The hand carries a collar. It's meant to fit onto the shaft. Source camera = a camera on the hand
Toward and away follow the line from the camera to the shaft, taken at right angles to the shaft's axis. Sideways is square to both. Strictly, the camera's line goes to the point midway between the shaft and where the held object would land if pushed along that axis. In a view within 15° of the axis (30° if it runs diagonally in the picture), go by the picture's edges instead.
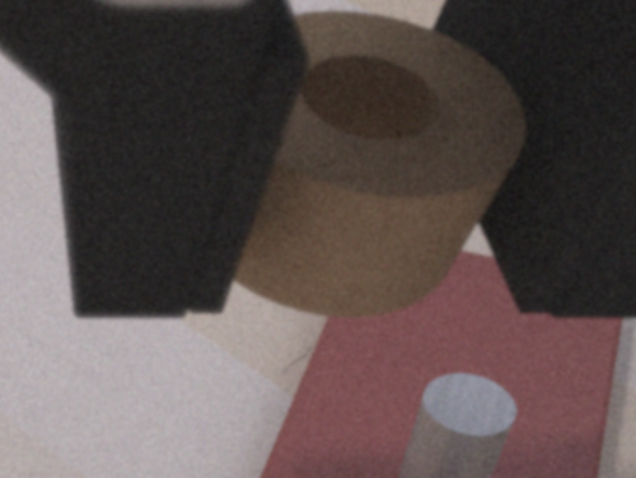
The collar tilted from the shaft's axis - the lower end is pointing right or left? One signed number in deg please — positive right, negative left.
-10
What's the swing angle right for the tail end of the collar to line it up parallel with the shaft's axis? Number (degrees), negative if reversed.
-10
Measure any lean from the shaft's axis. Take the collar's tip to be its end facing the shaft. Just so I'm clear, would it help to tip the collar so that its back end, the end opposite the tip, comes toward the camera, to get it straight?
No
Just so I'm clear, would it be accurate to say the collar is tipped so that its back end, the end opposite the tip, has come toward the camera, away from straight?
Yes
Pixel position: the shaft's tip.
(469, 403)
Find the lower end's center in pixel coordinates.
(316, 221)
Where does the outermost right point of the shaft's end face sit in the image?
(516, 414)
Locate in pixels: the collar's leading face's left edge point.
(191, 183)
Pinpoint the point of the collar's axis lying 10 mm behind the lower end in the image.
(365, 103)
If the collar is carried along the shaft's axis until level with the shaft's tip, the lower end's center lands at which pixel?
(285, 407)
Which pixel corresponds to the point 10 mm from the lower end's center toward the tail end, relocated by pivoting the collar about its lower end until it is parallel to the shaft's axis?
(338, 92)
